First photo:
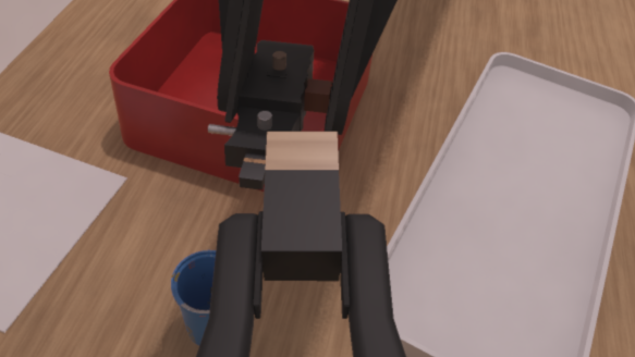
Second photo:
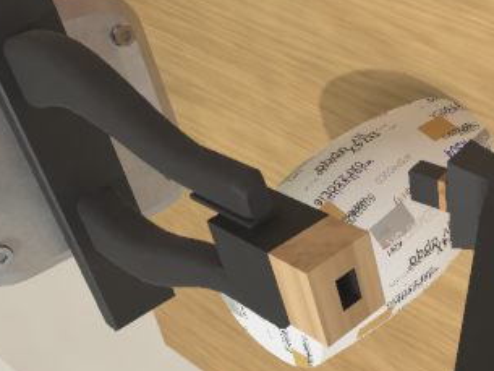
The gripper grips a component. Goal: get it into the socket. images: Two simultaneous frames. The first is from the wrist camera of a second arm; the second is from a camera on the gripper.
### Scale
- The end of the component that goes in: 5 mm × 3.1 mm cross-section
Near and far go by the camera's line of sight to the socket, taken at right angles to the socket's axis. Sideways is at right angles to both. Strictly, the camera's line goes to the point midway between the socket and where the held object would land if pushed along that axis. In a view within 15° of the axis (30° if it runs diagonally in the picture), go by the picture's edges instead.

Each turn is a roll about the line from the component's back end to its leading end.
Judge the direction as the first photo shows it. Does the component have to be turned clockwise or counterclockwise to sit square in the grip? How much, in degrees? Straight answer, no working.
6° clockwise
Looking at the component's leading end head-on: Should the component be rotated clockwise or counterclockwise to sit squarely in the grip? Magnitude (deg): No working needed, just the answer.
6° clockwise
